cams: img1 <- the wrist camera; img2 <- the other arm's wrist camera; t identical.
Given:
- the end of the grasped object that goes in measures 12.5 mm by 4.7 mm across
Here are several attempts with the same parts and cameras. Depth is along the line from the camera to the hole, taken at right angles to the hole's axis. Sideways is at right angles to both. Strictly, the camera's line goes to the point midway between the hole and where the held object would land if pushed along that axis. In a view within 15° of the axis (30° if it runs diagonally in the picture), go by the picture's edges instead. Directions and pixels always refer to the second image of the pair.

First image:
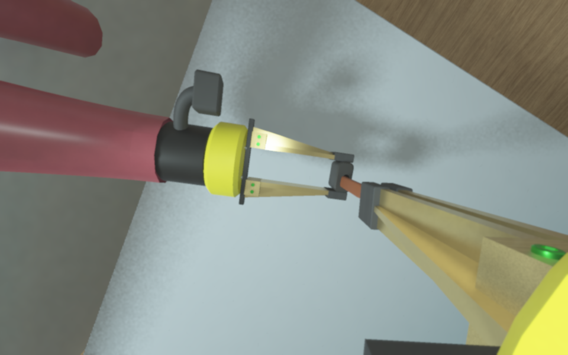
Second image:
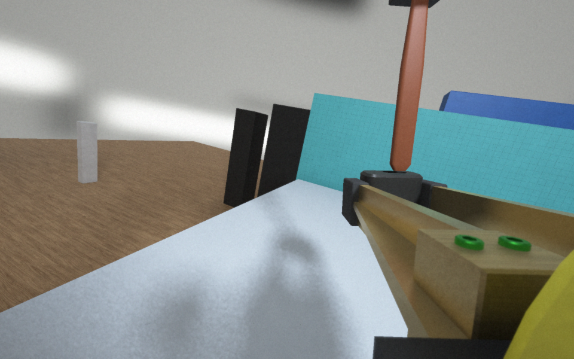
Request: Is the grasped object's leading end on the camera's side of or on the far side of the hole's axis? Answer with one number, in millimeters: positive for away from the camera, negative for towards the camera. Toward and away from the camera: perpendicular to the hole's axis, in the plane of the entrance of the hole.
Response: -3.7
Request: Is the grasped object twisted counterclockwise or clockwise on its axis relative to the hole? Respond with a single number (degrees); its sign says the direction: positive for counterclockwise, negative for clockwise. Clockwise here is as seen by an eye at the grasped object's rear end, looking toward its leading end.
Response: -2
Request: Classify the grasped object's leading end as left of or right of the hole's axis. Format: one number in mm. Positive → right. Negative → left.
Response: 2.5
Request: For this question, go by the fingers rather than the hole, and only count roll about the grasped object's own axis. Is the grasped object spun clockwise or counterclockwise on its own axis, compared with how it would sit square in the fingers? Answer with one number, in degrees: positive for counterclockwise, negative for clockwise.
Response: -8
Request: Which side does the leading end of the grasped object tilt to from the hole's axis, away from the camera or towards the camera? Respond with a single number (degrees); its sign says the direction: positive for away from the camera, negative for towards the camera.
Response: 0
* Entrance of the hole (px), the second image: (394, 172)

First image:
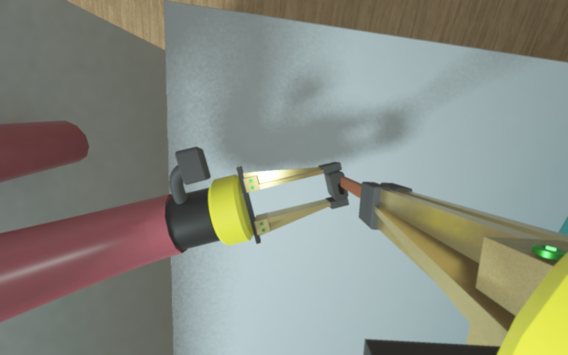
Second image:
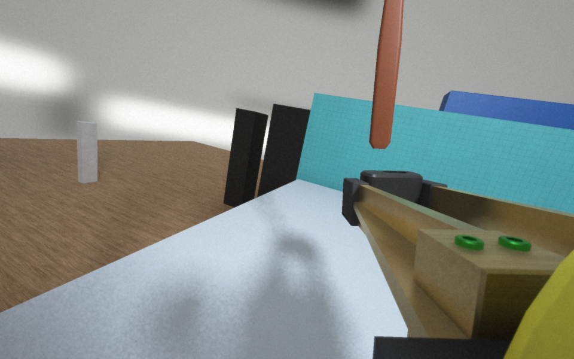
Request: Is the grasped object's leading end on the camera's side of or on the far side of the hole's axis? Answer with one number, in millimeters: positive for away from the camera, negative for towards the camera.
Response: -5.3
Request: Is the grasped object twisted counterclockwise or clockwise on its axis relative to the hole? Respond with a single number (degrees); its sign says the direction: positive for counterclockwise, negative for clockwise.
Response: -16
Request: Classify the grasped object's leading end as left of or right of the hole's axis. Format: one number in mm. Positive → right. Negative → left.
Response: -10.5
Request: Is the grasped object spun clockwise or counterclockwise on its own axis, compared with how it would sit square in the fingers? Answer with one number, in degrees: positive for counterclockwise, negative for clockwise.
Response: 0
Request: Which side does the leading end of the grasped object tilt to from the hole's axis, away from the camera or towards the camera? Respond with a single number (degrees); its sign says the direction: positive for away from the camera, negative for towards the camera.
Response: 0
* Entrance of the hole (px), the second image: (394, 172)

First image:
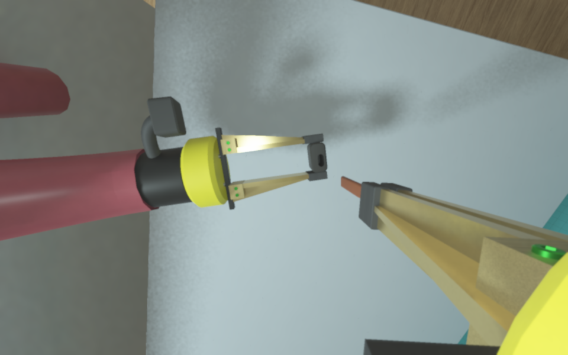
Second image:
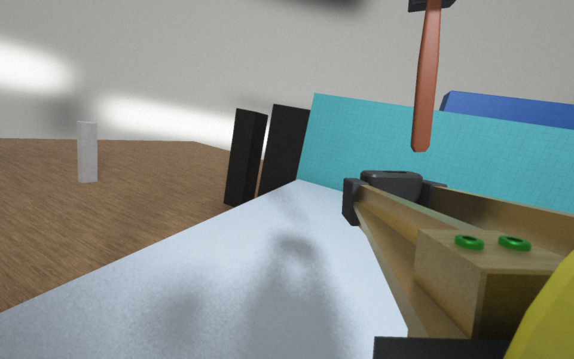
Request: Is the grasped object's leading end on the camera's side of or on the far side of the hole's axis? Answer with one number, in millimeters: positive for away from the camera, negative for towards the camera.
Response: 28.8
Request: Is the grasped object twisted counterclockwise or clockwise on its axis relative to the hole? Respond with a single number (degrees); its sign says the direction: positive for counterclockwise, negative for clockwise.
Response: -7
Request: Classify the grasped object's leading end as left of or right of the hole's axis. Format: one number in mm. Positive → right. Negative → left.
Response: 13.2
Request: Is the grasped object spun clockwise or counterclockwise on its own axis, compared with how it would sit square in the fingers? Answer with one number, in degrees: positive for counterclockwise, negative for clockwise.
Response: 4
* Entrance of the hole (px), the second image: (394, 172)
